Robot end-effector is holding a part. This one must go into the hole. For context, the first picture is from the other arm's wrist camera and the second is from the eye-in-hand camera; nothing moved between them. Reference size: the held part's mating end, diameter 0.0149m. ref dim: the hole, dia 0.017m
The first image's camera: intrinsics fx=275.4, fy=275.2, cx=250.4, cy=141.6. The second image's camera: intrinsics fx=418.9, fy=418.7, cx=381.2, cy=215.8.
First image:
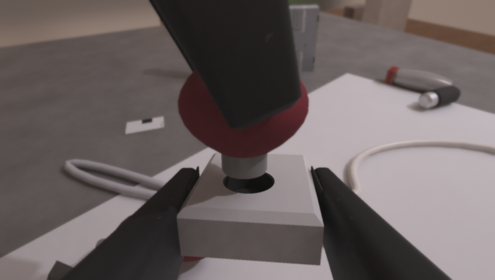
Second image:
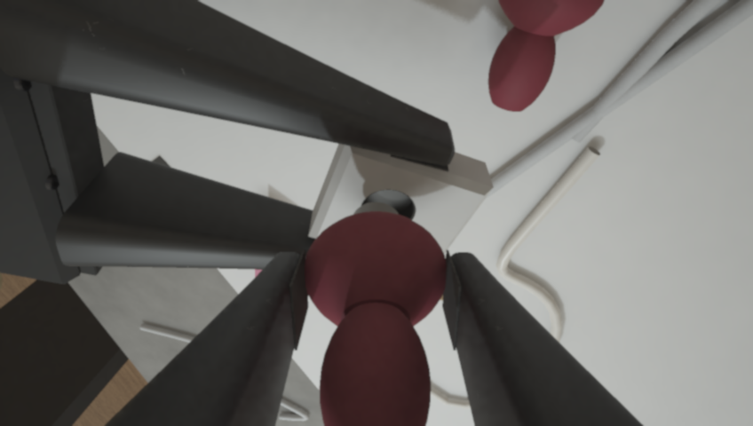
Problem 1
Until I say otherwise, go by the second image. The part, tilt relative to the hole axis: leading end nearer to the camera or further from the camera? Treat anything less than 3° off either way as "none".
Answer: none

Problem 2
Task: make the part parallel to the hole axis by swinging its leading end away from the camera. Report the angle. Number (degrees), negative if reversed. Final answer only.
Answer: 0

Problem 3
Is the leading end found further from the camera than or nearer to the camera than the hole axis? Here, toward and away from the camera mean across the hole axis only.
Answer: Nearer

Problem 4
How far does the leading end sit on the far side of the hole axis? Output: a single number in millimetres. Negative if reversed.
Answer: -2
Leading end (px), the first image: x=244, y=169
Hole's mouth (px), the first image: x=248, y=180
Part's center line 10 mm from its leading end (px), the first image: x=244, y=140
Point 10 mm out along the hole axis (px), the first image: x=248, y=154
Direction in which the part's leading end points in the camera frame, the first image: [0.00, 0.94, 0.33]
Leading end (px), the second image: x=375, y=219
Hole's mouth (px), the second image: x=387, y=211
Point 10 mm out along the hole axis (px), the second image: x=388, y=233
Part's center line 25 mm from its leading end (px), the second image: x=375, y=284
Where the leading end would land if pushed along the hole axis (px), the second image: x=375, y=205
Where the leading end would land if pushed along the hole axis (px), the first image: x=244, y=186
